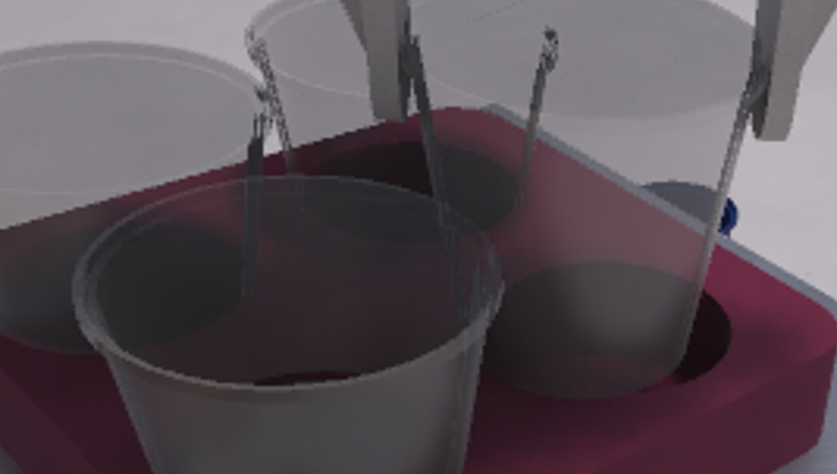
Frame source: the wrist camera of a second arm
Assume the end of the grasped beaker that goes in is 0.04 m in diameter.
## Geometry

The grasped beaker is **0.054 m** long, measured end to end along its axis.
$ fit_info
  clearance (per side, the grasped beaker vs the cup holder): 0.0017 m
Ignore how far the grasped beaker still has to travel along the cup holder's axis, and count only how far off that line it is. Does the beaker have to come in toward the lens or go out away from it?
out

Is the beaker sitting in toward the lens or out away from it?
in

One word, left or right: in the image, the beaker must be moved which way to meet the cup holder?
right

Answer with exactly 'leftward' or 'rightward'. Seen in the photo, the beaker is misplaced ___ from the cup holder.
leftward

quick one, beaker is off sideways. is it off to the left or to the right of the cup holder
to the left
